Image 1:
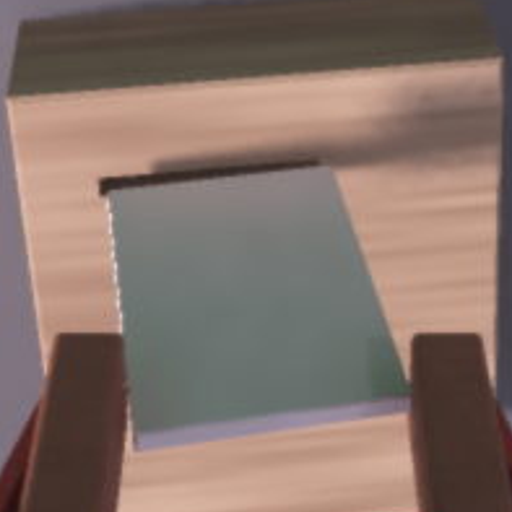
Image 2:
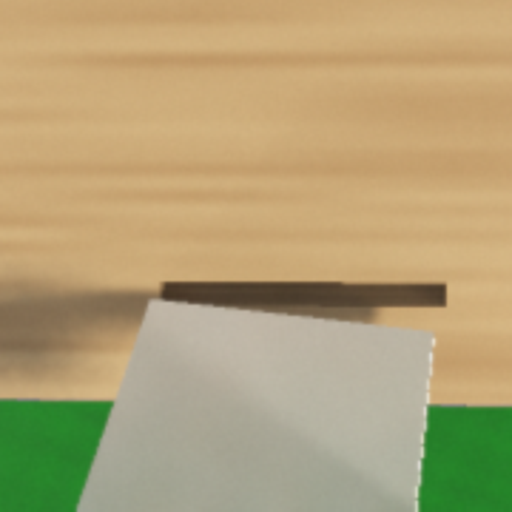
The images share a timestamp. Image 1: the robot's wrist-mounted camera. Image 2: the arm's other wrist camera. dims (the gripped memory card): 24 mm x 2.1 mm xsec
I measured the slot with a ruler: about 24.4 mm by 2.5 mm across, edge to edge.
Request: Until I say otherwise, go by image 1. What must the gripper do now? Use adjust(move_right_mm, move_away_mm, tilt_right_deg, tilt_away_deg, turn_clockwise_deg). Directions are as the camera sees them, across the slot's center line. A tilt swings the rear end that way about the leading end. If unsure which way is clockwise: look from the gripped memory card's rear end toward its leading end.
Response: adjust(-1.0, 1.1, -6, 0, -3)
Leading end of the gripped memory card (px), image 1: (220, 184)
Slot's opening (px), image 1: (211, 178)
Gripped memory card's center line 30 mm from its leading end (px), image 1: (271, 406)
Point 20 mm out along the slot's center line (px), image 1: (218, 313)
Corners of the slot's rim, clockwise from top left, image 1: (97, 178), (323, 159), (323, 178), (99, 197)
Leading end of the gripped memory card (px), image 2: (290, 324)
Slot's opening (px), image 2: (302, 294)
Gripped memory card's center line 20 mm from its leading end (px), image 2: (251, 497)
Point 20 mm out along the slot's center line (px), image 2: (293, 462)
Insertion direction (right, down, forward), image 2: [0.07, -0.37, 0.93]
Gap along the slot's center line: 2.6 mm
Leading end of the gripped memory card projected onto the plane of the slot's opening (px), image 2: (291, 304)
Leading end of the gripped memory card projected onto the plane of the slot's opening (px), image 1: (219, 169)
